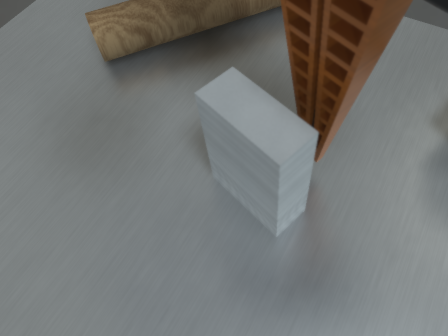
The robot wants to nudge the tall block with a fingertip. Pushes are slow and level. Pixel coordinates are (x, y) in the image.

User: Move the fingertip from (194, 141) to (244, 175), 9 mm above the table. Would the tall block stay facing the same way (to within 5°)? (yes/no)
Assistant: yes

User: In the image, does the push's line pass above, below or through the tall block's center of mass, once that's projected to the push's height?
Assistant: Through it
